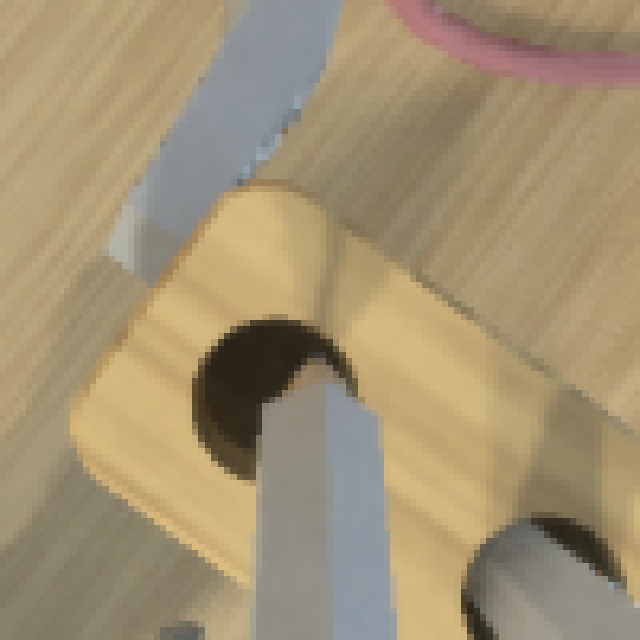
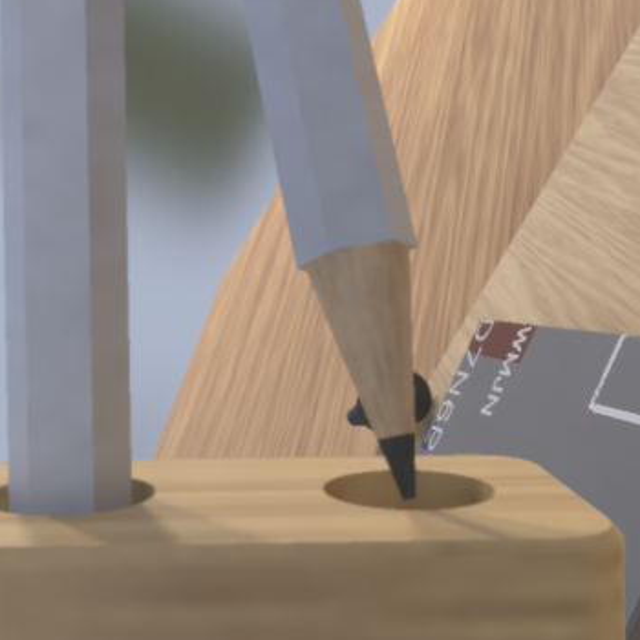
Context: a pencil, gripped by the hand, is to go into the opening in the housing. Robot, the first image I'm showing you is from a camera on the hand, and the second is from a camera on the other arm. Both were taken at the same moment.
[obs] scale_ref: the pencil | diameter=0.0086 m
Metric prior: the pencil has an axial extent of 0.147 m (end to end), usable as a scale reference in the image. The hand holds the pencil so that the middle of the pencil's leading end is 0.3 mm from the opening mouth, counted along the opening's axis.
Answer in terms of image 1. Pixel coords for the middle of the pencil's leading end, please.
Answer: (316, 359)

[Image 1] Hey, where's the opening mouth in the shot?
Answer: (275, 402)

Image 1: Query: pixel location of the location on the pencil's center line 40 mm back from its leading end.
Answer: (320, 582)

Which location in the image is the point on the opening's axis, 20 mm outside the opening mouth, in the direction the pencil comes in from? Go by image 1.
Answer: (276, 413)

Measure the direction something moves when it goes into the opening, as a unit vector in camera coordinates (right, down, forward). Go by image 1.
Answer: [-0.04, -0.05, 1.00]

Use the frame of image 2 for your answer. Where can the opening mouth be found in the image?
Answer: (408, 488)

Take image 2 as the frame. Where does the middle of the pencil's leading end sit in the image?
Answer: (409, 499)

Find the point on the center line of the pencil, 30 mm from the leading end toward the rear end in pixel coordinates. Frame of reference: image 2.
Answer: (319, 83)

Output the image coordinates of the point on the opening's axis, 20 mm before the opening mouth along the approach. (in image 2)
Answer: (404, 203)

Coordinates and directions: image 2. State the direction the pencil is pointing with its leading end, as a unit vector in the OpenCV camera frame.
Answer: [0.18, 0.95, -0.24]

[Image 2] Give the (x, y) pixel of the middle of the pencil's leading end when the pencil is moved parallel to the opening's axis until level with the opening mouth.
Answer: (409, 503)

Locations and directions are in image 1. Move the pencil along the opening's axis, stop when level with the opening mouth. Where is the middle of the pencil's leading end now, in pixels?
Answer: (316, 359)

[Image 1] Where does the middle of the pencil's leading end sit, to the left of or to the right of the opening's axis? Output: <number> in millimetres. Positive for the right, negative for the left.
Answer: 2.9

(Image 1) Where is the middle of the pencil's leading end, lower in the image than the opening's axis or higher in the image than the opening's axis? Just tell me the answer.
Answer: higher

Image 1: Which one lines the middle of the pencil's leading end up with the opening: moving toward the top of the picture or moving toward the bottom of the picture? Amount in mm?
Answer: down, 3.0 mm

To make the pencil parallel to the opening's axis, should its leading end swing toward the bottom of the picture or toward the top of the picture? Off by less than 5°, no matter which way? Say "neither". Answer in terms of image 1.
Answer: down

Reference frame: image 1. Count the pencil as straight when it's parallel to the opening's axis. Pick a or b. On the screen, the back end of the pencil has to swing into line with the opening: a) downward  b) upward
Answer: b

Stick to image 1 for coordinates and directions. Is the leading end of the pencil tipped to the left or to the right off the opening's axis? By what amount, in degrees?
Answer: right, 1°

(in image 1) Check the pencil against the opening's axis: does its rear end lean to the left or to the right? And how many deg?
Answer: left, 1°

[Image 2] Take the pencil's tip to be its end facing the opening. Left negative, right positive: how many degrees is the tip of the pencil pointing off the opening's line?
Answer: 12°
